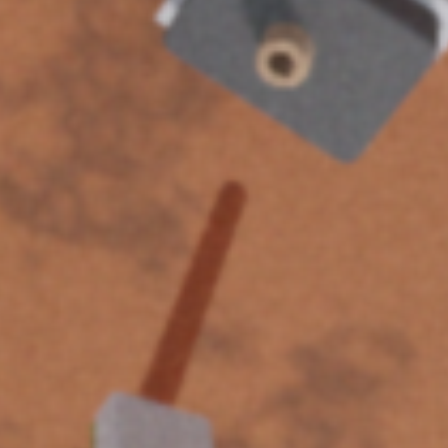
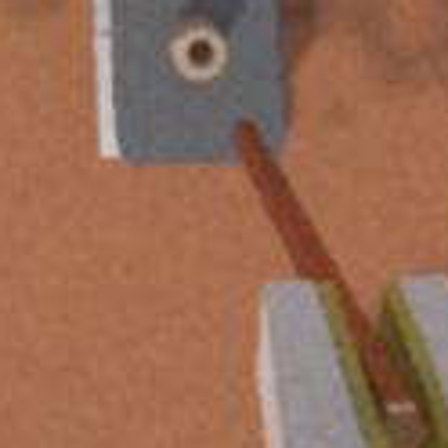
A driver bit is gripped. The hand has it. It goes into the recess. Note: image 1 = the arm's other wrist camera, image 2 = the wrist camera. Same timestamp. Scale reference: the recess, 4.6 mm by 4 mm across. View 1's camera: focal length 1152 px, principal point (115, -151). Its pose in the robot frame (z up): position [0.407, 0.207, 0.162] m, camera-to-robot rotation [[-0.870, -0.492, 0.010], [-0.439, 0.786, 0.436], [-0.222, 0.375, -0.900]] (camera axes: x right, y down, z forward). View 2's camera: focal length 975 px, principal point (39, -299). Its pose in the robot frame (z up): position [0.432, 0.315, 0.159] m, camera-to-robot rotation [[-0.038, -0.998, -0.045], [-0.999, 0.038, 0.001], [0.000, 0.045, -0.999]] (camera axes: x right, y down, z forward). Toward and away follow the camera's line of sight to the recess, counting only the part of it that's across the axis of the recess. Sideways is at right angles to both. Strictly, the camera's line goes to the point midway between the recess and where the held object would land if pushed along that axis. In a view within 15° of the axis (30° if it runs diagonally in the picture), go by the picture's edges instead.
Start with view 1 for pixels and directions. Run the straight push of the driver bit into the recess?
Yes. It's lined up and straight, so push it straight in.
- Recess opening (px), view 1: (280, 64)
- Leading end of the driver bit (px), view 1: (233, 191)
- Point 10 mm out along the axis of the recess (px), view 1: (268, 100)
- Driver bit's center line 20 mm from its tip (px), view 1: (191, 303)
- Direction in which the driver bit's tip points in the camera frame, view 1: [0.31, -0.32, 0.89]
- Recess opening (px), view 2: (200, 53)
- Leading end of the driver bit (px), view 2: (244, 134)
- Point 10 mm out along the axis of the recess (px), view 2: (212, 75)
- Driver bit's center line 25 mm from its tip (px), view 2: (300, 239)
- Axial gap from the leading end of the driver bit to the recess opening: 31.3 mm
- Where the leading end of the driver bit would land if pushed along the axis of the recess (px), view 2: (201, 51)
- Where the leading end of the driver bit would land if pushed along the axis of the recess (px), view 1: (280, 63)
